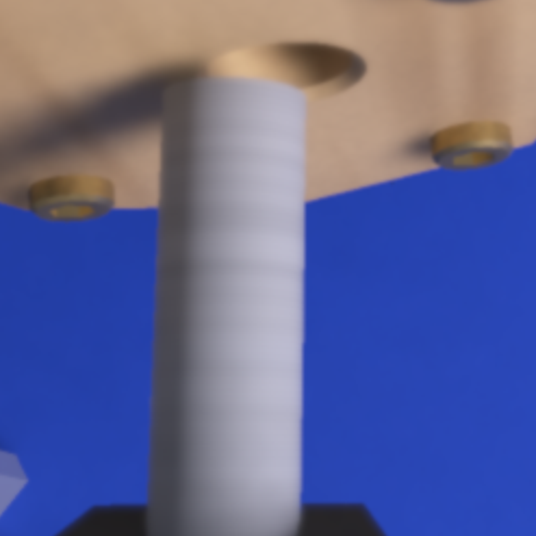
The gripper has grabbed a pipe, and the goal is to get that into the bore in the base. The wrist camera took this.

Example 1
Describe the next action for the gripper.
Swing the pipe's rear end 6.4 degrees right and 5.5 degrees closer to the camera, pivoting on its tip. Shift the pipe 3.2 mm right and 1.7 mm farther from the camera. Then slide it straight in.

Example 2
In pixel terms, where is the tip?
(235, 96)

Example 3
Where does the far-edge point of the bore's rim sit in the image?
(283, 101)

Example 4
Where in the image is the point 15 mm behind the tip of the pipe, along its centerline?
(229, 322)

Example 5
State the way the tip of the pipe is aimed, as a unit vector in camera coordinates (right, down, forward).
[-0.01, -0.98, 0.22]

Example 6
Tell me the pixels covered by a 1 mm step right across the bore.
14.7

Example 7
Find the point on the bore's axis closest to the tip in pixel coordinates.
(284, 101)

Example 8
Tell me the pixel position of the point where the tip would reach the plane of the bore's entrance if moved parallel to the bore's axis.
(232, 71)
